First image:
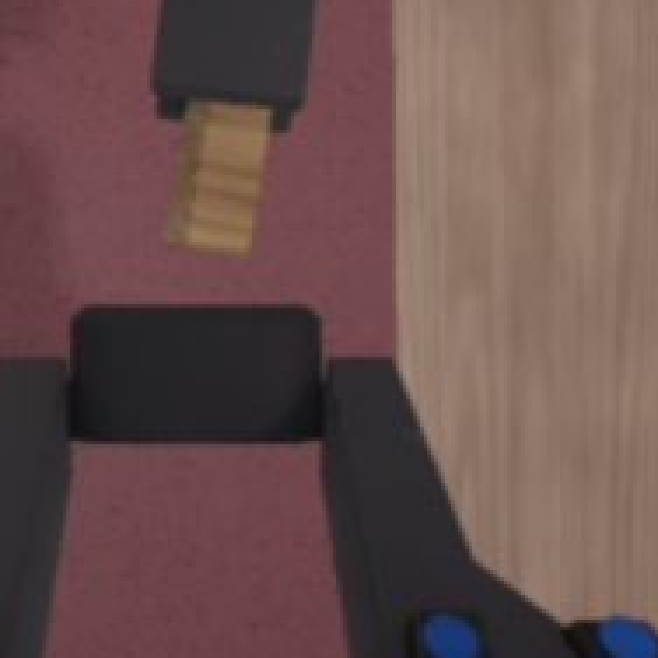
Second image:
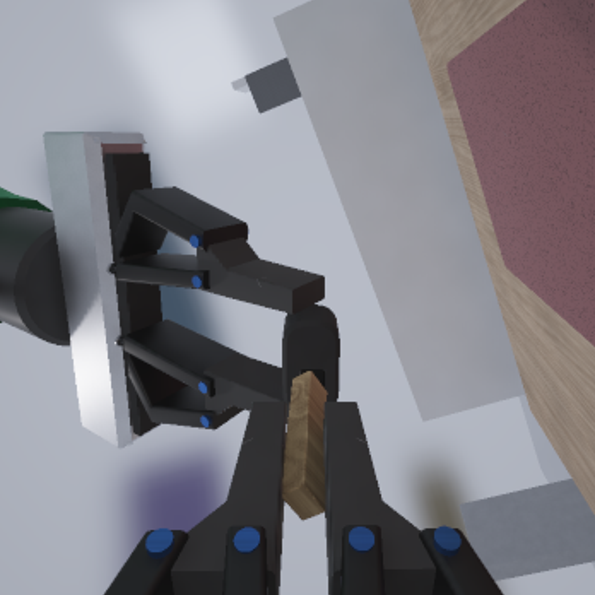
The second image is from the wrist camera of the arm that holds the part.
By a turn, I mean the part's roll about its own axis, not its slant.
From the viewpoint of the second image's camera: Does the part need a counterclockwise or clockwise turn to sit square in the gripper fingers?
Clockwise
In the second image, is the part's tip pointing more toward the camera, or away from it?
Away
